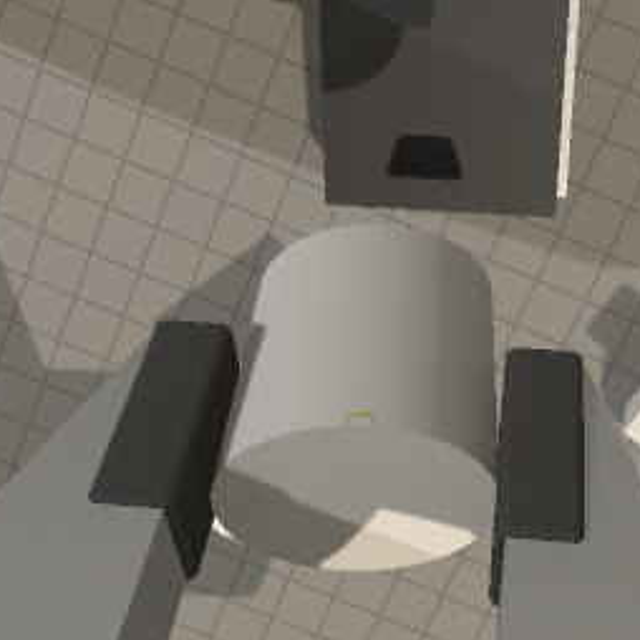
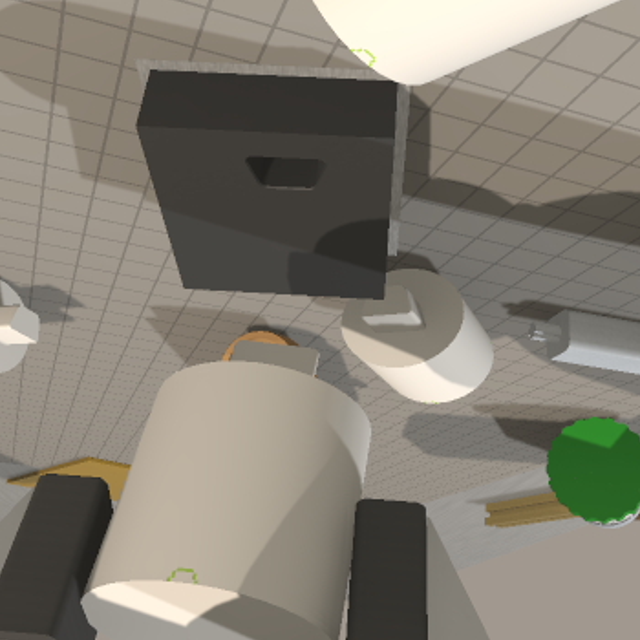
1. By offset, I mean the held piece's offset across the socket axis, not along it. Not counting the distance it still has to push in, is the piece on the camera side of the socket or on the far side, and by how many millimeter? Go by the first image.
On the camera side, 1.3 mm.
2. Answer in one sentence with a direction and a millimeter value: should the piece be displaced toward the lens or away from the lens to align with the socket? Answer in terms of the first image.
It should be displaced 1.3 mm away from the lens.
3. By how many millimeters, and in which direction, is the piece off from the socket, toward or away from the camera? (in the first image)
1.3 mm toward the camera
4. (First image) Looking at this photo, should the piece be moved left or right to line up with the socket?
It should be moved right.
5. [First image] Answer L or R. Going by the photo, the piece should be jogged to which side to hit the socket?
R
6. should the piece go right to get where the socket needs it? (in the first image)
yes
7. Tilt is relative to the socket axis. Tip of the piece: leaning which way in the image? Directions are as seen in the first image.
Left
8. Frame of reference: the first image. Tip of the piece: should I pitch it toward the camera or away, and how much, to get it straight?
Away, 10.5°
